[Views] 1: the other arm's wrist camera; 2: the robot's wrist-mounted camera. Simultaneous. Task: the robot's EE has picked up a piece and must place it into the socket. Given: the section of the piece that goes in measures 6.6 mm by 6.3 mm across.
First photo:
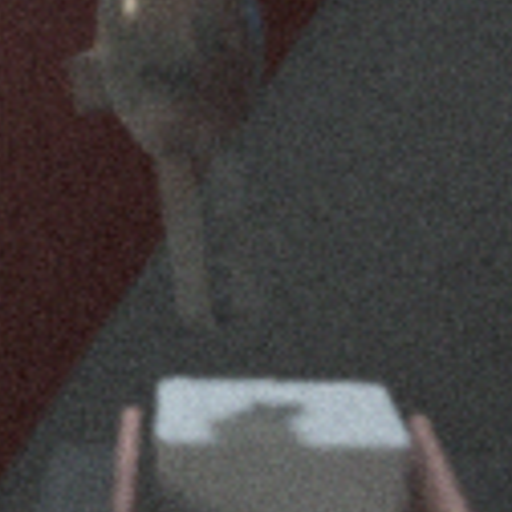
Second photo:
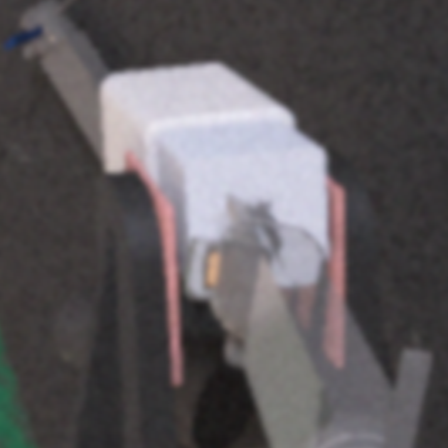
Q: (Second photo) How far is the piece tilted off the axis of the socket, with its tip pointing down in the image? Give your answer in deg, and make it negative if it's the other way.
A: -1
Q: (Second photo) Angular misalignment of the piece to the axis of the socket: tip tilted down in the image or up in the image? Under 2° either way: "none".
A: none
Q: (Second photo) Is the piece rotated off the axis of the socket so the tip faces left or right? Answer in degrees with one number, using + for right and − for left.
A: 10
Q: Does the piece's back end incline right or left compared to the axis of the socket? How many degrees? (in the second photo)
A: 10° left
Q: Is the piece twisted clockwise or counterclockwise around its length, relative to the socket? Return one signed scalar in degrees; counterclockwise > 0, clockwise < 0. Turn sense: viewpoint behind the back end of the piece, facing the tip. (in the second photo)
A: -12
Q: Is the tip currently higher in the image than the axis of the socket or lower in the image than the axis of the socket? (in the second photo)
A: higher
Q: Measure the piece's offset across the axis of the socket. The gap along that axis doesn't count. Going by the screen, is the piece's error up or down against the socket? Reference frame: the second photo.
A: The error is up on the screen.
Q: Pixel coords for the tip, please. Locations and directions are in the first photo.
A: (222, 317)
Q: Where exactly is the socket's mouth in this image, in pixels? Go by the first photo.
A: (277, 410)
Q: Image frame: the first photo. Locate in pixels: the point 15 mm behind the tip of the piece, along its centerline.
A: (195, 133)
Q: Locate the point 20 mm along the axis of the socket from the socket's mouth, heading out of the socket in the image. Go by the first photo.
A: (286, 158)
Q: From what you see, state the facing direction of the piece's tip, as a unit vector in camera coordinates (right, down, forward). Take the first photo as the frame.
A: [0.15, 0.97, 0.19]
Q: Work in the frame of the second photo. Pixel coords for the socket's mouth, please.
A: (257, 221)
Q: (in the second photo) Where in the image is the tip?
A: (239, 213)
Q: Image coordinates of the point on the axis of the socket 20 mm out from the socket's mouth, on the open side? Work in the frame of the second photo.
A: (312, 277)
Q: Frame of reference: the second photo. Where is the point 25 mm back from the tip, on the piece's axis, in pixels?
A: (272, 290)
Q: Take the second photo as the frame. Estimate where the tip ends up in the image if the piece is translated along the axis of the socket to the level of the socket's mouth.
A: (223, 197)
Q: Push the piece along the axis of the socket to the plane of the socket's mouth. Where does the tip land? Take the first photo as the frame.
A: (220, 397)
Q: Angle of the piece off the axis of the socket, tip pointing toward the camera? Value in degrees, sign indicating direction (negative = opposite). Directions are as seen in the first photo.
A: -1
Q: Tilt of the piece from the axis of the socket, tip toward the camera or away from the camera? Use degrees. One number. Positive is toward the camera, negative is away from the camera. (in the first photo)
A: -1
